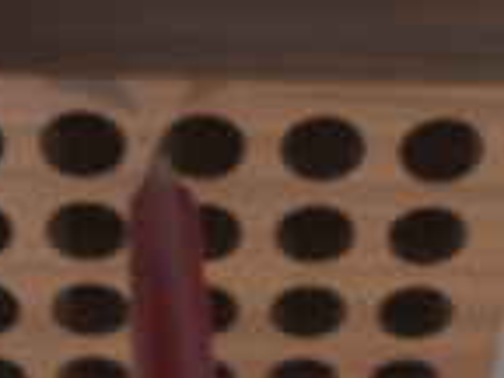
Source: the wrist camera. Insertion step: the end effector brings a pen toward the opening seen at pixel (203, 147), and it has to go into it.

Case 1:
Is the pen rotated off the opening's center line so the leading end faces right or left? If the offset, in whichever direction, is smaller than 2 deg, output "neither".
Left
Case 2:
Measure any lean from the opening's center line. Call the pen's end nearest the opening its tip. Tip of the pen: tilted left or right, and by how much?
Left by 4°
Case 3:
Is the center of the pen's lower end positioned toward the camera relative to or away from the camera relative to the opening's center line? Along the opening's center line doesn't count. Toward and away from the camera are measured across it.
Toward
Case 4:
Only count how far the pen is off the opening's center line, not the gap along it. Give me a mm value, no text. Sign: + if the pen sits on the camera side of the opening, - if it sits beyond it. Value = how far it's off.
4.1
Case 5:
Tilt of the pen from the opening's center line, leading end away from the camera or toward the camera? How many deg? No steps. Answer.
Away, 11 deg
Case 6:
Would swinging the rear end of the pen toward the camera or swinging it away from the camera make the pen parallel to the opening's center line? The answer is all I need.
Away
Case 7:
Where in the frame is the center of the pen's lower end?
x=158, y=148
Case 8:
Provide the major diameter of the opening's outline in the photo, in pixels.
88 px
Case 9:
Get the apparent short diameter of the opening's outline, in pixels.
66 px
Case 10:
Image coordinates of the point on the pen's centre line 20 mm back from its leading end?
x=164, y=243
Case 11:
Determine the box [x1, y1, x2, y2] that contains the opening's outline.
[159, 113, 247, 179]
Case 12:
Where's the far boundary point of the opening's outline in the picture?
x=201, y=180
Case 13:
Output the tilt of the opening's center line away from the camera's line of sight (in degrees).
41 deg
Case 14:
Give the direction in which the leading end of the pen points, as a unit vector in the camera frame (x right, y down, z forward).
[-0.12, -0.47, 0.87]
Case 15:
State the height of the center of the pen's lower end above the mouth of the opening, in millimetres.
5.1 mm
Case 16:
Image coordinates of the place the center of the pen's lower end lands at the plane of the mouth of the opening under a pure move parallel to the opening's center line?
x=159, y=120
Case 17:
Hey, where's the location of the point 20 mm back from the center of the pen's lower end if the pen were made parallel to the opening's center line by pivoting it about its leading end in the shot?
x=151, y=271
